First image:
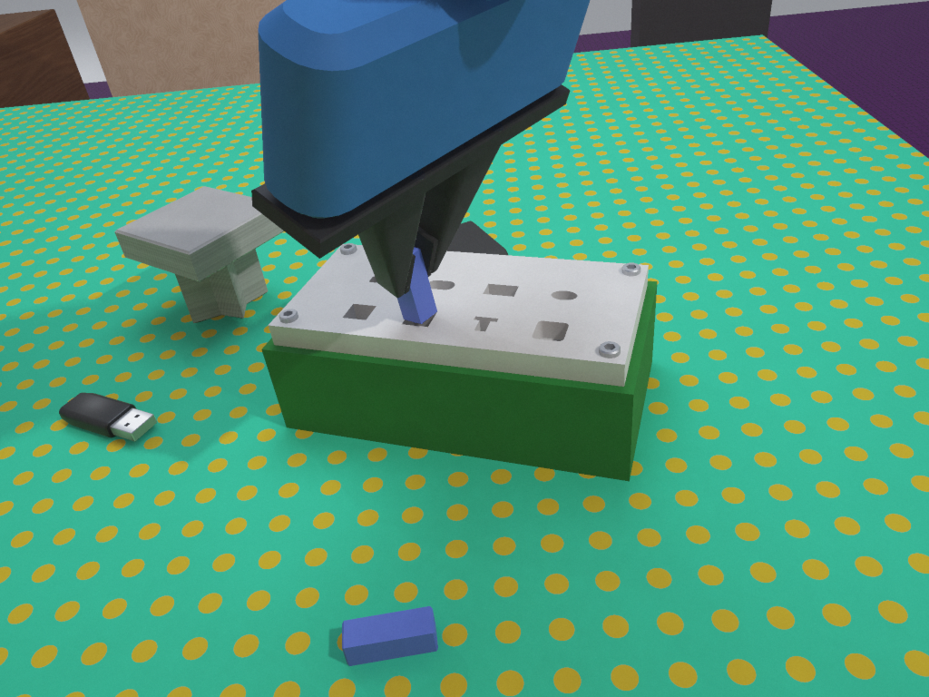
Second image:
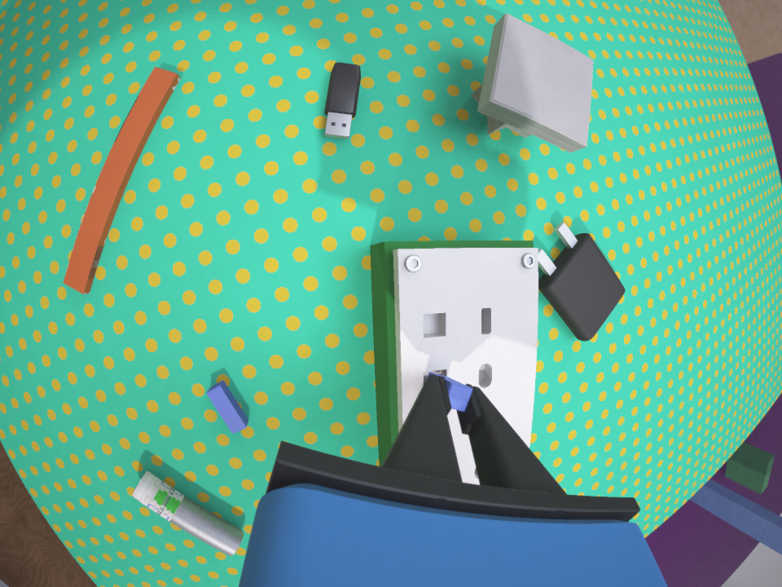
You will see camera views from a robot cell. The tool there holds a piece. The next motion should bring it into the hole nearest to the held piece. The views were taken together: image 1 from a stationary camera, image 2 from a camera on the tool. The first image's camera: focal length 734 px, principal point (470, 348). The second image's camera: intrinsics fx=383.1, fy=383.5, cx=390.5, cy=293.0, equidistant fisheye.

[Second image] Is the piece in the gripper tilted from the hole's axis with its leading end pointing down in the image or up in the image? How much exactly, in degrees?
Down, 7 deg
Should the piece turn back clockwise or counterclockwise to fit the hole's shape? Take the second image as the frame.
counterclockwise
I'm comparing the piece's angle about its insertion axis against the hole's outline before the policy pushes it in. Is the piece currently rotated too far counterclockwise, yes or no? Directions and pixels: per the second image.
No.
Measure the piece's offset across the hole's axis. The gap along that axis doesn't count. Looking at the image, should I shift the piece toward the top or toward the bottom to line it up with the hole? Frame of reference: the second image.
Shift it toward the top of the image.
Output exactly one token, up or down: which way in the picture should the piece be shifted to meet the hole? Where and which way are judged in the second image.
up
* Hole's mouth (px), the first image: (419, 317)
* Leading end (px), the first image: (420, 316)
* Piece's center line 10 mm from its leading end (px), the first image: (413, 291)
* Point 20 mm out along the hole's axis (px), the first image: (411, 267)
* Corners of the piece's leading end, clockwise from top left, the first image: (406, 320), (420, 309), (435, 313), (421, 324)
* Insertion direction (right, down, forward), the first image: [0.09, 0.81, 0.58]
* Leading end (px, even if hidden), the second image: (435, 384)
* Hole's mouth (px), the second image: (435, 382)
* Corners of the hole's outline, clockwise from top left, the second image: (423, 371), (446, 369), (446, 392), (423, 395)
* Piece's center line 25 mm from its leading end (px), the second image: (458, 397)
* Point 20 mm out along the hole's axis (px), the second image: (452, 399)
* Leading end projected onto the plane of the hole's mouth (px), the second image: (434, 383)
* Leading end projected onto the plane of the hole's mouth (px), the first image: (421, 318)
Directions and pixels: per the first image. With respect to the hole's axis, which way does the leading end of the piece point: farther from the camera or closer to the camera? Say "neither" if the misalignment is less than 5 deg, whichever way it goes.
neither
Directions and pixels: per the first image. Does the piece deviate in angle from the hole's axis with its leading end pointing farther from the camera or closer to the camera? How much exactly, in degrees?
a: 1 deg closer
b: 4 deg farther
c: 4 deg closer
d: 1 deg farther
c
